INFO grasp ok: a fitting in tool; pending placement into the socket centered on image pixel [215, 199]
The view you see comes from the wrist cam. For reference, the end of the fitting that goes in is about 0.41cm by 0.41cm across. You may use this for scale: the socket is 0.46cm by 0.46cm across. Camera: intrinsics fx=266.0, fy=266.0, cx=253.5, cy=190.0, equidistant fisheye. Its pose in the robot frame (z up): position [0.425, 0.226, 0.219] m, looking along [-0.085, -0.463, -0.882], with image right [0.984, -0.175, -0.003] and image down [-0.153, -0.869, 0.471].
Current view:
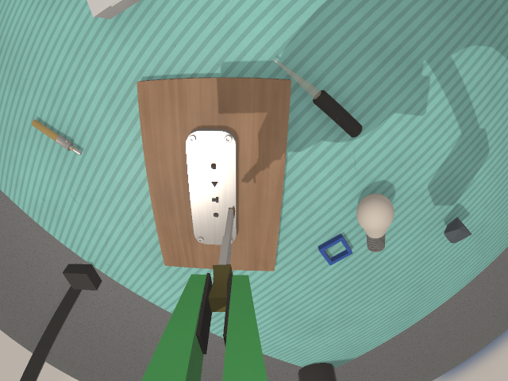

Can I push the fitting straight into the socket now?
No. Twist the fitting 7° clockwise, as seen from its tail end. Shift the fitting 12.6 mm to the left and 7.6 mm away from the viewer. Then guide it straight in.
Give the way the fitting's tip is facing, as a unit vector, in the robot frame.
[0.00, 0.00, -1.00]
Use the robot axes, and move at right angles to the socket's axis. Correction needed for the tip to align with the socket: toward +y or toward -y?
-y
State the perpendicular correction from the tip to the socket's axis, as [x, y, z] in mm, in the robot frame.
[-14.6, -2.0, 0.0]
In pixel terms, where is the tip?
(231, 208)
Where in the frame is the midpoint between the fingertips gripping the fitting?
(221, 285)
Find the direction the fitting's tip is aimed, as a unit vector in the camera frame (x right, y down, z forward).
[0.00, -0.47, 0.88]
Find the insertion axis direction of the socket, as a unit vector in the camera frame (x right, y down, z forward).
[0.00, -0.47, 0.88]
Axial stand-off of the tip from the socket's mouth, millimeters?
19.4 mm
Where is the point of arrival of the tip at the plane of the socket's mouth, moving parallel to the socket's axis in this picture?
(233, 194)
